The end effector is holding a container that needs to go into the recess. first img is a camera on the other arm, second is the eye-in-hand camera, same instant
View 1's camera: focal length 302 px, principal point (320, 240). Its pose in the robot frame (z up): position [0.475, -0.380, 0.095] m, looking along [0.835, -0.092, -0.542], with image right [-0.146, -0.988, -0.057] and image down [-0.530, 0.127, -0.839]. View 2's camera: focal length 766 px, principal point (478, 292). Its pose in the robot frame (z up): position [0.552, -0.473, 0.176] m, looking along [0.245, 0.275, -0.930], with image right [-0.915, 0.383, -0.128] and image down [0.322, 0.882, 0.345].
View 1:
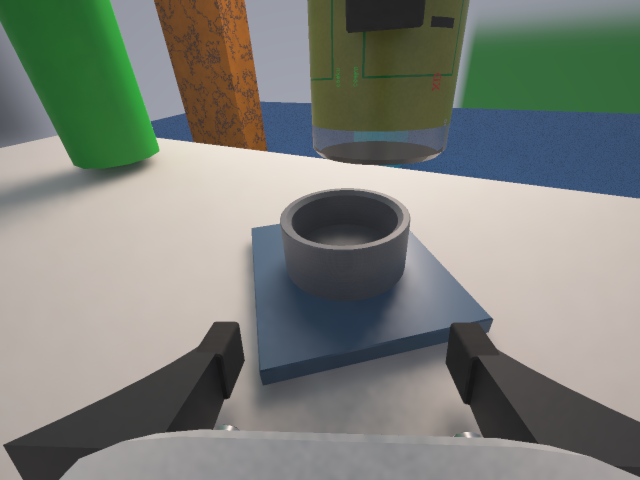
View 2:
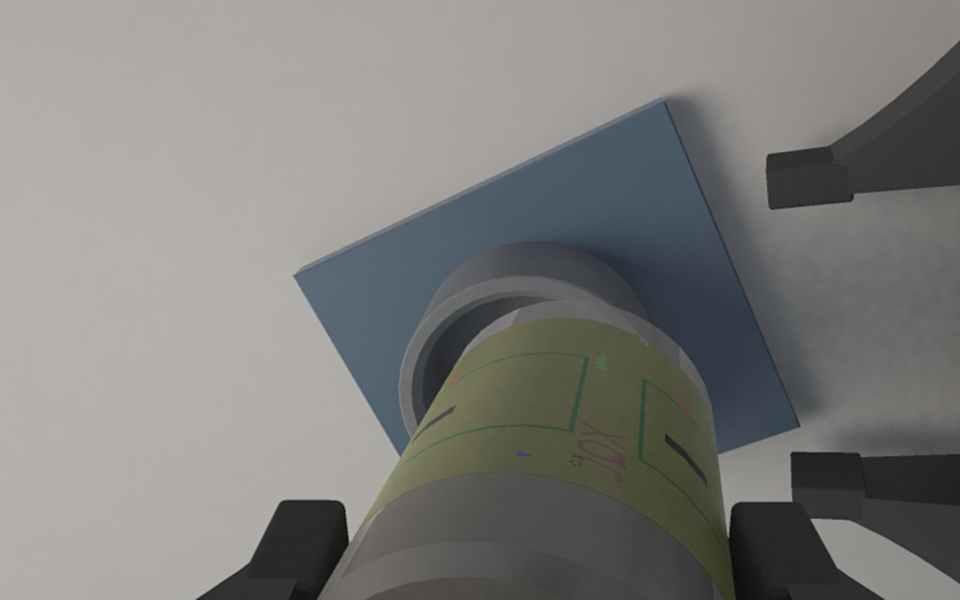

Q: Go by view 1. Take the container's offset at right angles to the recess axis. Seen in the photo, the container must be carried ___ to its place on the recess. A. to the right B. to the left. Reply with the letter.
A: B
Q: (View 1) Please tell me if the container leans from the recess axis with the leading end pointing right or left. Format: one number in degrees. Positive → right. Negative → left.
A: -1
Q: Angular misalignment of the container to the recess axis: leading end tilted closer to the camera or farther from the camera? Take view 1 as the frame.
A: Closer
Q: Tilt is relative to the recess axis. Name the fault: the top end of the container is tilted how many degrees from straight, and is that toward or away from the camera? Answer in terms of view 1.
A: 5 degrees away from the camera
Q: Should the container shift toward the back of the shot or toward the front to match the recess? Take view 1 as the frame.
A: Toward the back
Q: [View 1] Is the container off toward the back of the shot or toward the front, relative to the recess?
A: Toward the front
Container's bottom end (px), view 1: (377, 151)
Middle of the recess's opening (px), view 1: (343, 213)
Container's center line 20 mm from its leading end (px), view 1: (380, 85)
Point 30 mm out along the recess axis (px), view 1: (342, 143)
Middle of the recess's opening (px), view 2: (528, 401)
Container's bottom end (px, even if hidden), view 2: (575, 418)
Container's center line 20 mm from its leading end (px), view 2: (561, 487)
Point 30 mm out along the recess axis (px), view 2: (516, 484)
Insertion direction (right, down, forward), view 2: [0.13, -0.34, 0.93]
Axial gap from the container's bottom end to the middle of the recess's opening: 30.2 mm
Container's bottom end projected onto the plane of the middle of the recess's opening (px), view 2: (577, 344)
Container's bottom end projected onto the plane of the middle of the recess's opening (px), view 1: (373, 227)
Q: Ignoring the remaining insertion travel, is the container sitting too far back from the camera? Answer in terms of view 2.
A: No.
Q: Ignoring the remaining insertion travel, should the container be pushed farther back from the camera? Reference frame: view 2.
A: Yes.
